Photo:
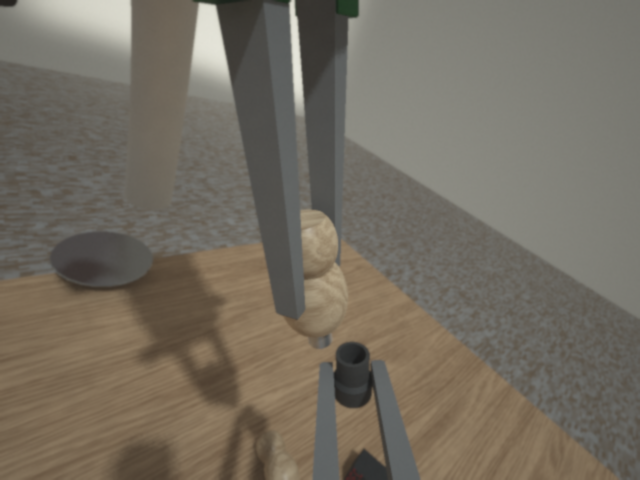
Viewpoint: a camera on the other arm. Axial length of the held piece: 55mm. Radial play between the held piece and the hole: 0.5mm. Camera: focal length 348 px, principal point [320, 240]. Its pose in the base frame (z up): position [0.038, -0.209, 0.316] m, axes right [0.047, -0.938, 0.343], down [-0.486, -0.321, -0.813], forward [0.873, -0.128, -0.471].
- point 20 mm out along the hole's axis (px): [352, 314]

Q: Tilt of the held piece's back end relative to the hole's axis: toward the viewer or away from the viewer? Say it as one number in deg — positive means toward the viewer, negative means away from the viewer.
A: -1
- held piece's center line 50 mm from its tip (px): [302, 233]

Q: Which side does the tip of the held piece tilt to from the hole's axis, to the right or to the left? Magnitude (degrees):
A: right, 5°

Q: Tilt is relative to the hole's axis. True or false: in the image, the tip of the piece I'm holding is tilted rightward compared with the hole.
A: True

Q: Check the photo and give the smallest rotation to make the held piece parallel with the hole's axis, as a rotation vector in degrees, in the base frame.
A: [5, -1, 0]
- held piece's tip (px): [320, 340]

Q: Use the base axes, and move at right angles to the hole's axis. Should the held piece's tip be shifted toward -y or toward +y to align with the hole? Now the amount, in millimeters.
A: -y, 12 mm

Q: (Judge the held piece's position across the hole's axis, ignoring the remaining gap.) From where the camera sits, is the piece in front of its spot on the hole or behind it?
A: behind

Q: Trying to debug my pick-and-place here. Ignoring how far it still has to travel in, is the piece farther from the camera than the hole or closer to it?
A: Farther

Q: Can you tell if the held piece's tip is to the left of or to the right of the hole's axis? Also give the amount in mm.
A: left, 13 mm
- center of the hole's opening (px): [352, 353]
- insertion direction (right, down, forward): [0.04, 0.89, 0.46]

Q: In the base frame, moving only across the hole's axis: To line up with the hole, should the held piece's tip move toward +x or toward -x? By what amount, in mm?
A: -x, 5 mm
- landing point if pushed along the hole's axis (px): [320, 345]
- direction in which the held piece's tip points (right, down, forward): [0.13, 0.89, 0.44]

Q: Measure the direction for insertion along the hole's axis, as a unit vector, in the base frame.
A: [-0.03, -0.38, -0.92]
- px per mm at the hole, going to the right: 2.5
